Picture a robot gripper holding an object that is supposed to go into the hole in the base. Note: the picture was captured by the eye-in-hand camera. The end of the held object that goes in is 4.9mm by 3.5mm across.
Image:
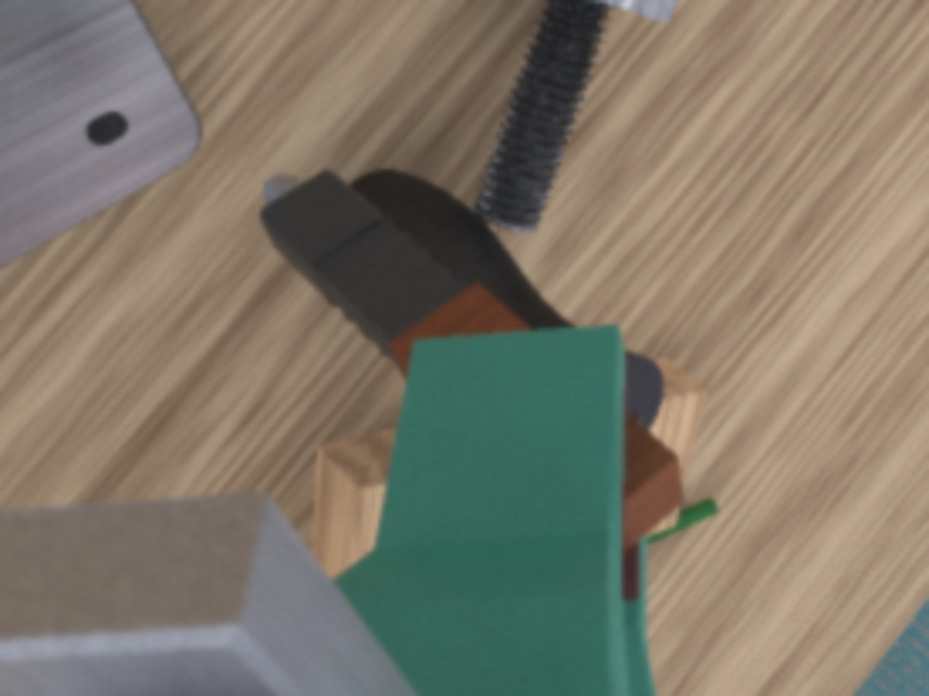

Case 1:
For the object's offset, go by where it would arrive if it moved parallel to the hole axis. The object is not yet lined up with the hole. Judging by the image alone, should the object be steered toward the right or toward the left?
Toward the left
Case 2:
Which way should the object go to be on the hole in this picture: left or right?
left
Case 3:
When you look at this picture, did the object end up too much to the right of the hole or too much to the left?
right
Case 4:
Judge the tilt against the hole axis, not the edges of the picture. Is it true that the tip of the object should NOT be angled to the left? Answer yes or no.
yes
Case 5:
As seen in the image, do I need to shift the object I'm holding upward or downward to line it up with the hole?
downward
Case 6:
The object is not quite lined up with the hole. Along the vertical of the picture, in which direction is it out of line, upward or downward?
Upward
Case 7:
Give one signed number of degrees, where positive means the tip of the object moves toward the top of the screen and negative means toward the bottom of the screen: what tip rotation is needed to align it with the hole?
-8
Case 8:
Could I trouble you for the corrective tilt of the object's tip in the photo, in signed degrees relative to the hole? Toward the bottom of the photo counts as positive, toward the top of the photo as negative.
+8°
